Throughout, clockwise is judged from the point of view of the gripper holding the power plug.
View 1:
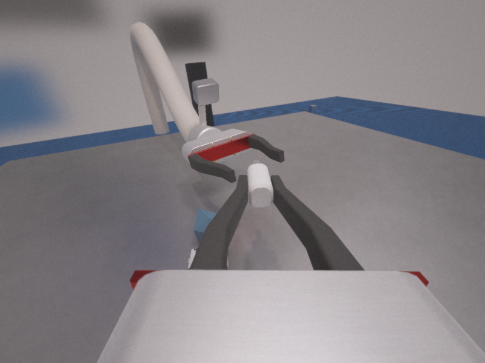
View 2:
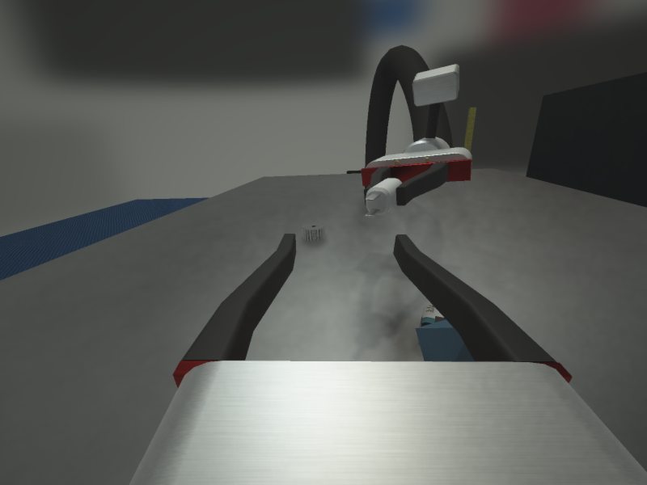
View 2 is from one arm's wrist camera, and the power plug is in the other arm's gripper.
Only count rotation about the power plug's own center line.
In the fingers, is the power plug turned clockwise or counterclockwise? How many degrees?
counterclockwise, 6°
